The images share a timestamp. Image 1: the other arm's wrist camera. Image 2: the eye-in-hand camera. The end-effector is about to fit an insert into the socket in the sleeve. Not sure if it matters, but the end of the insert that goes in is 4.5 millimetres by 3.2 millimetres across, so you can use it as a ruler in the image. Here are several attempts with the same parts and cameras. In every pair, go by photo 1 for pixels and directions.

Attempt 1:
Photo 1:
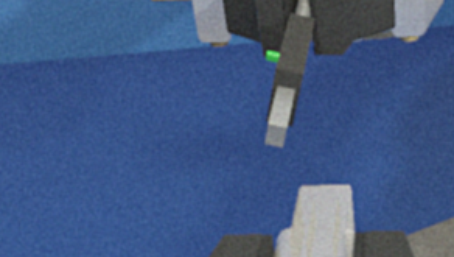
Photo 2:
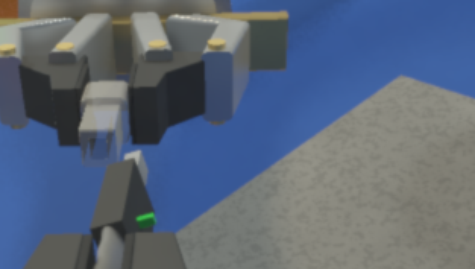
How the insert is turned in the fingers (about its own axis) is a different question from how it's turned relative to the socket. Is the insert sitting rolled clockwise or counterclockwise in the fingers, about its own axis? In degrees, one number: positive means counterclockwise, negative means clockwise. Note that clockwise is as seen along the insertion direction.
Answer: +16.2

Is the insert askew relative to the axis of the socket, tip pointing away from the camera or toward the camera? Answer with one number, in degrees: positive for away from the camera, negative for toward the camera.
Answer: +5.0

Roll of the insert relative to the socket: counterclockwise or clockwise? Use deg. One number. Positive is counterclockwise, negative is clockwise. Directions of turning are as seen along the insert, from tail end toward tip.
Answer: +16.2

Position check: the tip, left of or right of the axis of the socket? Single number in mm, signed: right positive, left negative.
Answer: -10.8

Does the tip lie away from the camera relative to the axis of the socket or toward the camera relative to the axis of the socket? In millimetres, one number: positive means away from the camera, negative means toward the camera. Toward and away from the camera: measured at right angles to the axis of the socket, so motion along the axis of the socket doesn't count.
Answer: -2.2
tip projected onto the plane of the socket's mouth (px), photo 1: (261, 183)

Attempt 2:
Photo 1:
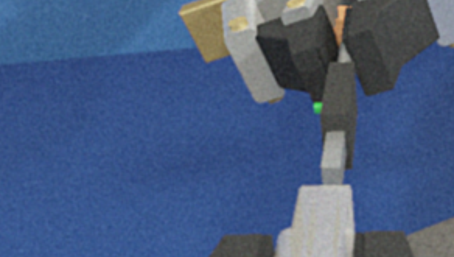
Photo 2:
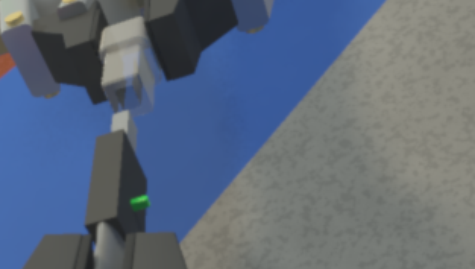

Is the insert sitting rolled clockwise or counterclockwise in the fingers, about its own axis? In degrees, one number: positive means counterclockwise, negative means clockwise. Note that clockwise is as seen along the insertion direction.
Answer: +17.0

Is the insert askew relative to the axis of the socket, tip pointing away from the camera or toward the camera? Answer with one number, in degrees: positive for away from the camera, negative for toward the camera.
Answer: -0.1

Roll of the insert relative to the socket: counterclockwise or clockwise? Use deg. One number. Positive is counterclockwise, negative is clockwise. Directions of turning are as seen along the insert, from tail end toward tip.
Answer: 0.0

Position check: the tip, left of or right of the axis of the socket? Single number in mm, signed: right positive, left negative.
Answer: 0.0

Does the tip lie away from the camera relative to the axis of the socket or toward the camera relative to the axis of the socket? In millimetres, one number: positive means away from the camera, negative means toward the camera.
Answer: -0.2
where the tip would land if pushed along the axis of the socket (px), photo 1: (327, 208)

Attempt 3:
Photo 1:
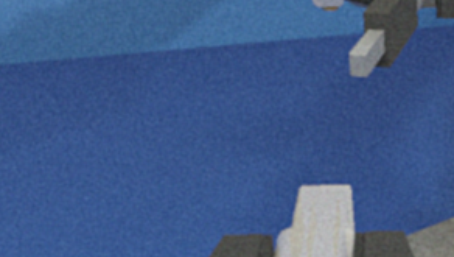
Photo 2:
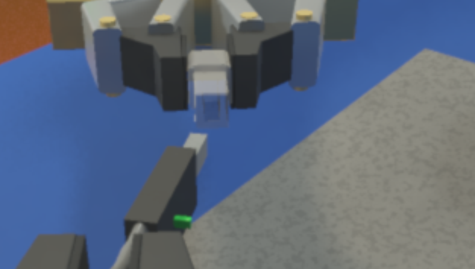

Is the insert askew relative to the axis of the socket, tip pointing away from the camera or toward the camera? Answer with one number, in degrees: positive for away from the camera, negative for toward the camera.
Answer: +3.9

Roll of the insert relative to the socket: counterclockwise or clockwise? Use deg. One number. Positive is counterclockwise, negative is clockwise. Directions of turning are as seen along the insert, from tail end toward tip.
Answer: 0.0

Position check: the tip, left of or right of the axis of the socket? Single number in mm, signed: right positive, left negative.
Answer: +2.0

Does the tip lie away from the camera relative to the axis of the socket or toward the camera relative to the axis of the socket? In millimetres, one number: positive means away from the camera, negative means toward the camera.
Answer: -10.3
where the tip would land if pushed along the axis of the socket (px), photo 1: (347, 154)

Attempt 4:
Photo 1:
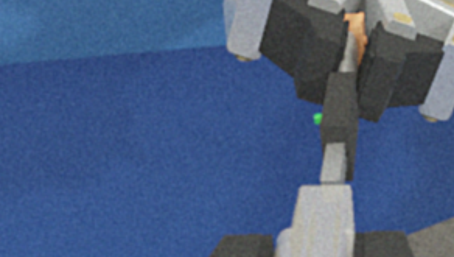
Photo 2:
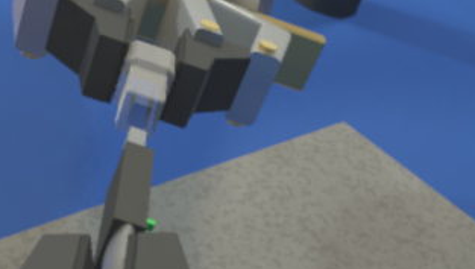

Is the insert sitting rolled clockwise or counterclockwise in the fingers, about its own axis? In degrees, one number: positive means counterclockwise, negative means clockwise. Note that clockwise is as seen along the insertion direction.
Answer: -22.4

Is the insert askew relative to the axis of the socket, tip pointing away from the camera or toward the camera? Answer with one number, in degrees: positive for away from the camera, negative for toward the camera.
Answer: 0.0

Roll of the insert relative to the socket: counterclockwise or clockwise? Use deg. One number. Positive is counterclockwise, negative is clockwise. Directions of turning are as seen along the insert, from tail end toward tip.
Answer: -1.1

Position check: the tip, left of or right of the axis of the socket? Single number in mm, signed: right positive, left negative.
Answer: +0.2

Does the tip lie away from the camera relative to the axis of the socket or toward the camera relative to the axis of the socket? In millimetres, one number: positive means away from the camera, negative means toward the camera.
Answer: +1.2
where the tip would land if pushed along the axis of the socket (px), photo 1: (327, 216)
